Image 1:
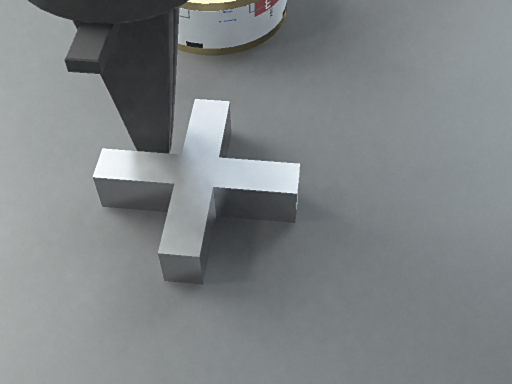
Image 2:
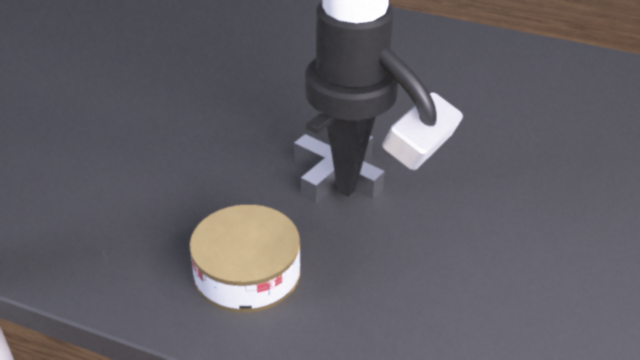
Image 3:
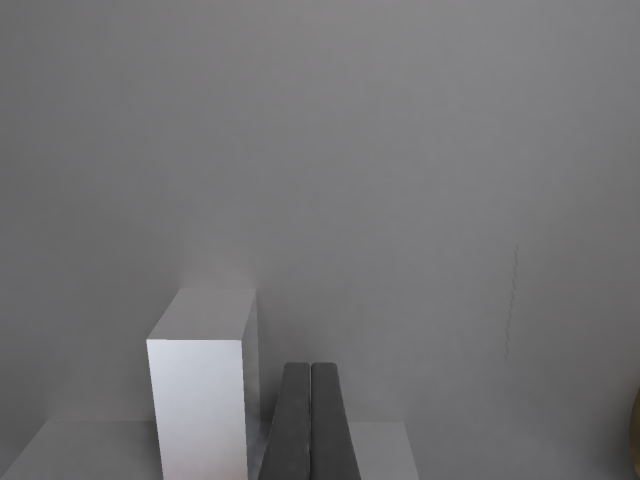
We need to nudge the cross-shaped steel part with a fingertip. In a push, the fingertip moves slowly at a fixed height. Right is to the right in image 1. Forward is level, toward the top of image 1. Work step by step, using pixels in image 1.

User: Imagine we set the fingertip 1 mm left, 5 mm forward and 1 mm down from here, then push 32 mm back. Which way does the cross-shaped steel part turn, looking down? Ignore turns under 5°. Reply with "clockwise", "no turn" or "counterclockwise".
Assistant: Center of mass: (198, 185)
Path: (155, 147) to (147, 200)
Looking along the push, its line passes 24 mm right of the center of mass.
Pushing on the right turns it counterclockwise.
Answer: counterclockwise
